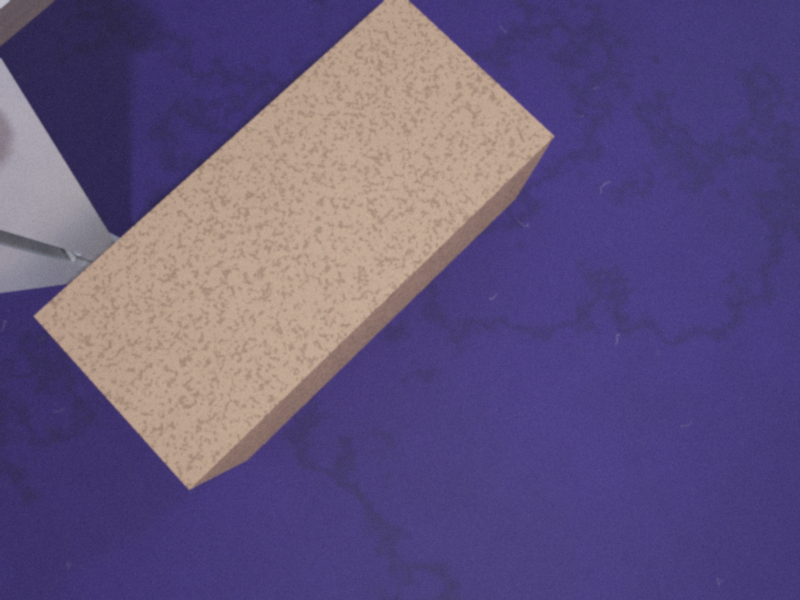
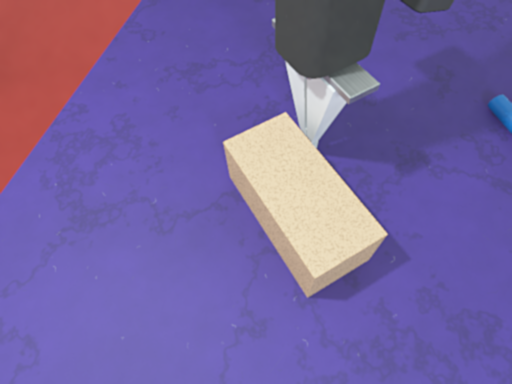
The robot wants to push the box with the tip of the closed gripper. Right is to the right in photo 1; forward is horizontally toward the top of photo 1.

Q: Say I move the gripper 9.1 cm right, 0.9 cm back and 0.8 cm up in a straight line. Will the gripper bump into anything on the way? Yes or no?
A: Yes
